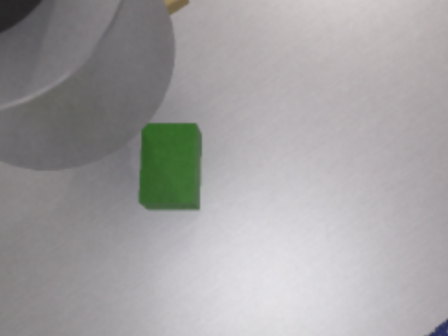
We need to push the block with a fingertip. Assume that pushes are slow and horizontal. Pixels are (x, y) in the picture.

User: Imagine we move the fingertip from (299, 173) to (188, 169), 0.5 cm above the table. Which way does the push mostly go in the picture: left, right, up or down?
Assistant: left

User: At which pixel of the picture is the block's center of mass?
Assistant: (171, 167)

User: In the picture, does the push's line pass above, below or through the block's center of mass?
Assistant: Through it

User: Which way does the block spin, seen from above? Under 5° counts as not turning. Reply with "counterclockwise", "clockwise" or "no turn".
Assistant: no turn
